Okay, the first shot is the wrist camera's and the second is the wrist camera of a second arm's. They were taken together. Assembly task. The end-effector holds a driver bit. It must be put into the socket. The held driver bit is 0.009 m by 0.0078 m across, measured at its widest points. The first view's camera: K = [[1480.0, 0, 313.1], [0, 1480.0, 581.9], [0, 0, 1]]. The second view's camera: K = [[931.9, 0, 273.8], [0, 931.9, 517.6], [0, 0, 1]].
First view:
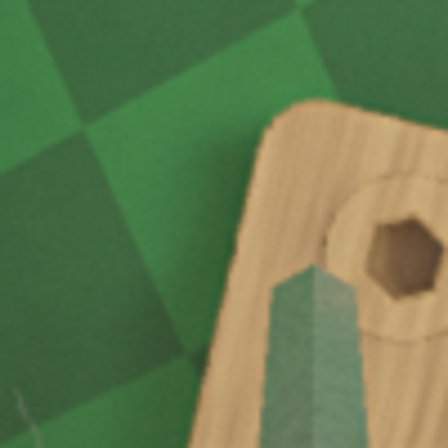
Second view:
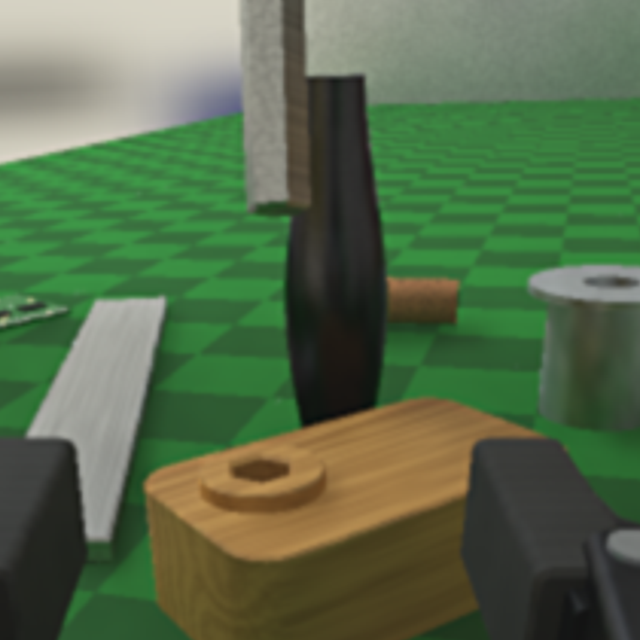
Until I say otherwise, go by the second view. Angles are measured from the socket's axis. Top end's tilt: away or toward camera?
away

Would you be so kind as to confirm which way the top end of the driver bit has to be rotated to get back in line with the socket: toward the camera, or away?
Toward

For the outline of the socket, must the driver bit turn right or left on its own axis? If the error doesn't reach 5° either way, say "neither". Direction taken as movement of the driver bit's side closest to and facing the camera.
Left

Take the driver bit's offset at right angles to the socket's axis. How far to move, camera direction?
2.2 mm toward the camera.

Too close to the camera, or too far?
Too far.

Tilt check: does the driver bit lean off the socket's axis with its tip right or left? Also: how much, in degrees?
0°
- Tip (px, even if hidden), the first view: [313, 309]
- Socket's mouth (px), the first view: [402, 258]
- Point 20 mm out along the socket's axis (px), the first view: [366, 260]
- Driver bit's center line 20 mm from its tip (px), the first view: [313, 384]
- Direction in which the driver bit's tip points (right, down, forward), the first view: [0.00, -0.47, 0.88]
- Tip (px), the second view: [278, 211]
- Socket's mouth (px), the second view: [261, 467]
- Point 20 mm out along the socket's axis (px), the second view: [255, 339]
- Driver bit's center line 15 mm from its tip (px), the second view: [274, 97]
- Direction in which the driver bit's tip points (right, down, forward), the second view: [0.03, 0.99, 0.10]
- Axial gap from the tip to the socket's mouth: 37.0 mm
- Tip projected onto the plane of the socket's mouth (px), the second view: [286, 460]
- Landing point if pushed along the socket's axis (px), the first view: [390, 296]

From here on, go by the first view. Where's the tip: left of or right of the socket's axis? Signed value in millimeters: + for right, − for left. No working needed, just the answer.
-1.4
